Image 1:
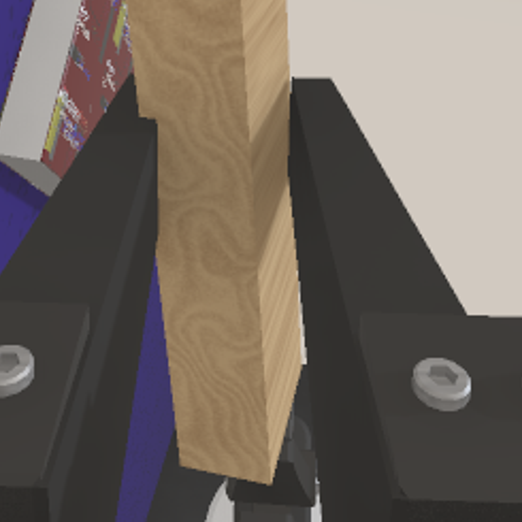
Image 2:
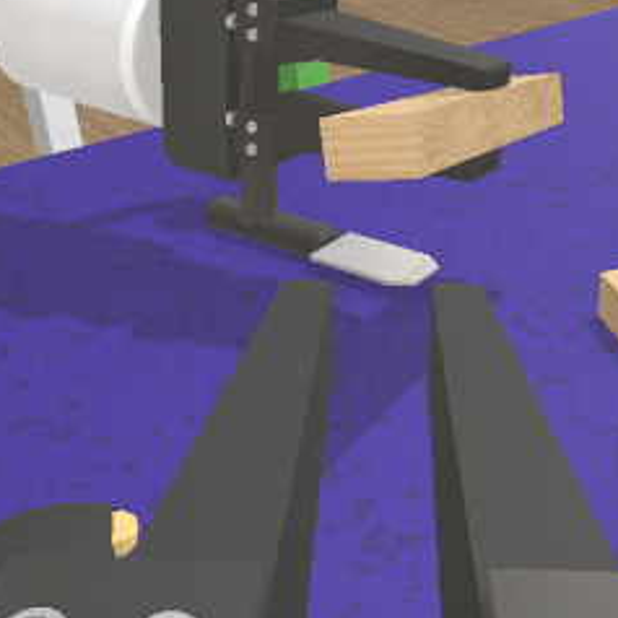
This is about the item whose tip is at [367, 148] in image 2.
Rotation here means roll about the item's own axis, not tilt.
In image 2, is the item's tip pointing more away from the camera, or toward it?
toward
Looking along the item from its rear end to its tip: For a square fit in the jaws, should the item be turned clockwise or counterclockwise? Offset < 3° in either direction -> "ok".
counterclockwise
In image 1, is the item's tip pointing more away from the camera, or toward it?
away
